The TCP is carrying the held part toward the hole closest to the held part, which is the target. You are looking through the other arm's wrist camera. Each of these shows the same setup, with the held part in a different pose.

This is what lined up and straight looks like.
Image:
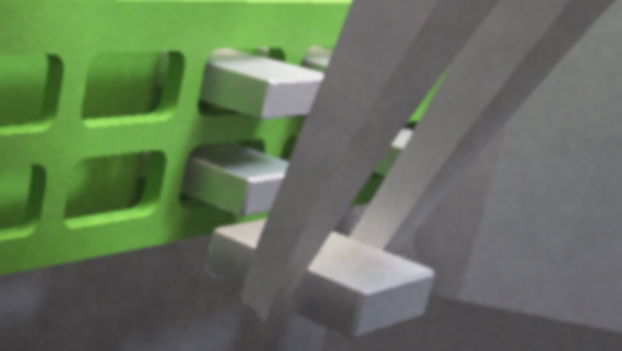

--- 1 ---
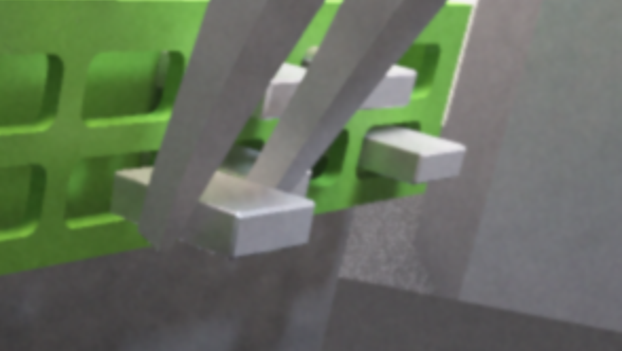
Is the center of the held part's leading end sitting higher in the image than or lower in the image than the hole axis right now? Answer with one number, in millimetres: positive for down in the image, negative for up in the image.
-3.4
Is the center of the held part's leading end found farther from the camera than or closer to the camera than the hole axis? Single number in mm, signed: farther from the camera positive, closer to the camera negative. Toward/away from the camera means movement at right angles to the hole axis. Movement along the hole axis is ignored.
-0.9
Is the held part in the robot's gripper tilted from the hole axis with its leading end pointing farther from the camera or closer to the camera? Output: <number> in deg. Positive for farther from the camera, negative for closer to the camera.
+3

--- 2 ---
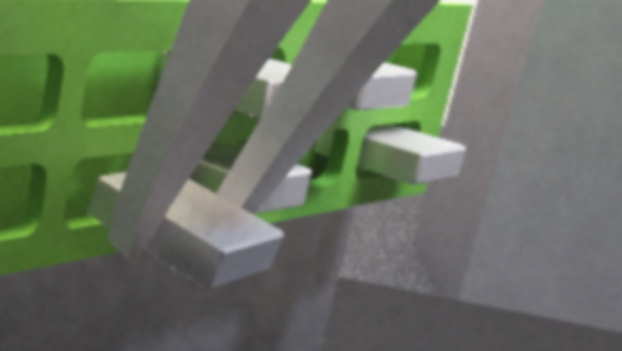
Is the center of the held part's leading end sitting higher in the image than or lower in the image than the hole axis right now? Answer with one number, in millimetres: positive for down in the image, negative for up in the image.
-0.7
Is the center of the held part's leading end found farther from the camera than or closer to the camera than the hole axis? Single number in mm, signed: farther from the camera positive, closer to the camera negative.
-2.0
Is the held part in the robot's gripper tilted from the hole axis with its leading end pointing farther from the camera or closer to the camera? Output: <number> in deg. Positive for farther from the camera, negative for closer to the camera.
-9

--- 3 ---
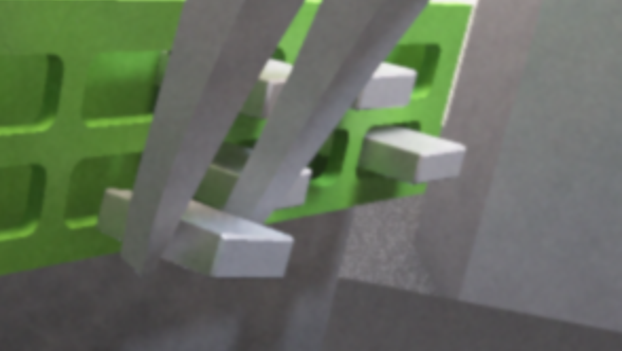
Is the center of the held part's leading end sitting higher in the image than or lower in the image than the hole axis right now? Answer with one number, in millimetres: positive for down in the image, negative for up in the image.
+3.5
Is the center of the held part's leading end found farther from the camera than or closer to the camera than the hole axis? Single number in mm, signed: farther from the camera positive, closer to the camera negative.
+4.4
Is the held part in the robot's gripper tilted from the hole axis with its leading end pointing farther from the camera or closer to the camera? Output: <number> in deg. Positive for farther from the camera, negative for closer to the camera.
+2

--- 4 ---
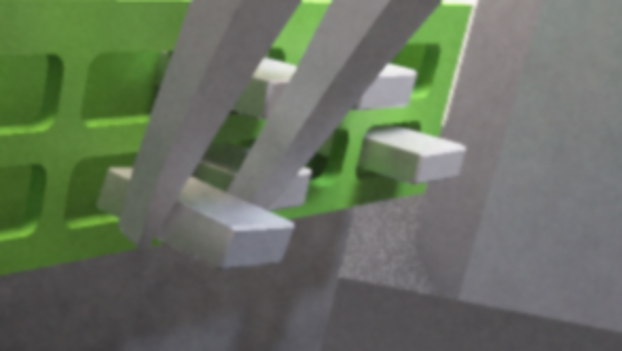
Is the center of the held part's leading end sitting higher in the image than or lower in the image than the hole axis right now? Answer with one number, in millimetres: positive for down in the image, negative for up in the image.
-1.9
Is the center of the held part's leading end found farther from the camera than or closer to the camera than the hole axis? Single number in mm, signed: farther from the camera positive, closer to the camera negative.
+0.4
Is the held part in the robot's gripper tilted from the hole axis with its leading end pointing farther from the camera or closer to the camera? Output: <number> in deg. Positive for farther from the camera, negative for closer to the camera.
-5
